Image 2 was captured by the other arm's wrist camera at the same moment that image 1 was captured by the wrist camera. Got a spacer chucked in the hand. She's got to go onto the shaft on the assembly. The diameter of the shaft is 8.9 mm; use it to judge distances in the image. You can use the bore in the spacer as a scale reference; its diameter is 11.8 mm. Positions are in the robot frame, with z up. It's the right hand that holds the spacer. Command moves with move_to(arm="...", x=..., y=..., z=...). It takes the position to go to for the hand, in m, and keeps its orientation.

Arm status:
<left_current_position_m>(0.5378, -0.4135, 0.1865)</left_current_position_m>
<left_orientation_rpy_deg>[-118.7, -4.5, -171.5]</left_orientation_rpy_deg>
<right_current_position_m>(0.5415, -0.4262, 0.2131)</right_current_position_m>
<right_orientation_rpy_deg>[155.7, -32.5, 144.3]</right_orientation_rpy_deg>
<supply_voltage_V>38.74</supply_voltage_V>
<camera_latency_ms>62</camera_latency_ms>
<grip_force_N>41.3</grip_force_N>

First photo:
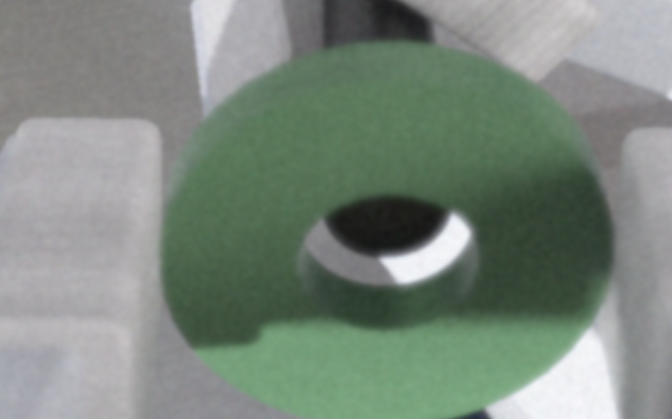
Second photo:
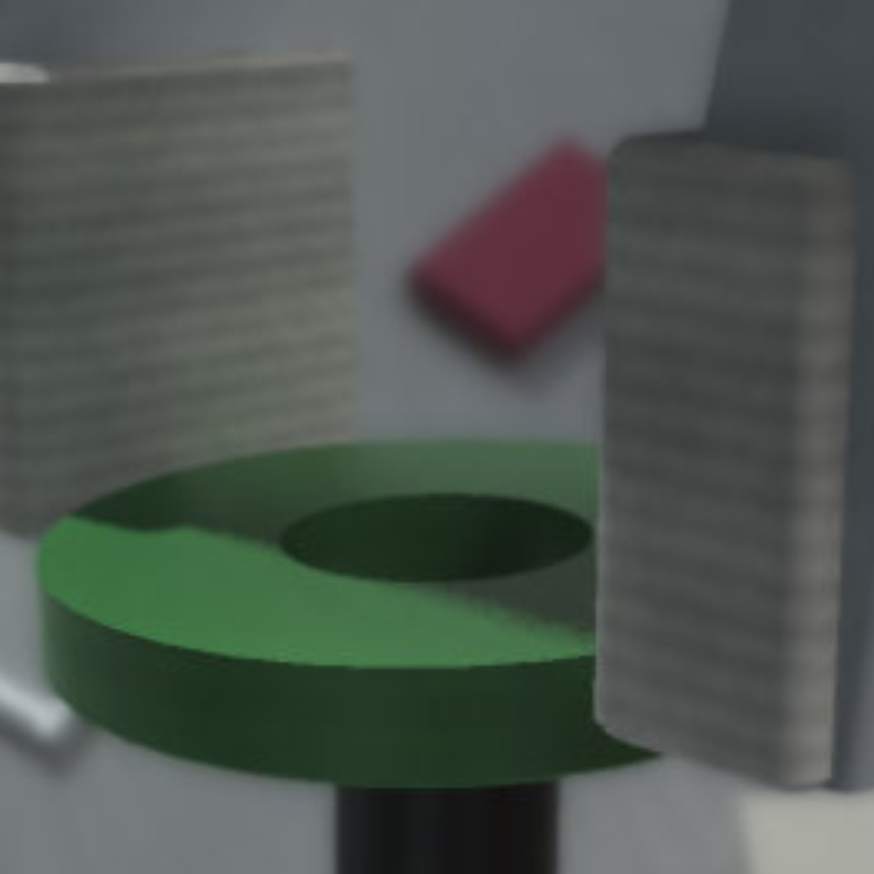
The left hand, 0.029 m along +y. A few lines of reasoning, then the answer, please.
Now at (0.5378, -0.4135, 0.1865)
Move by (0.0000, 0.0290, 0.0000)
x: 0.5378 + 0.0000 = 0.5378
y: -0.4135 + 0.0290 = -0.3845
z: 0.1865 + 0.0000 = 0.1865
Answer: move_to(arm="left", x=0.5378, y=-0.3845, z=0.1865)
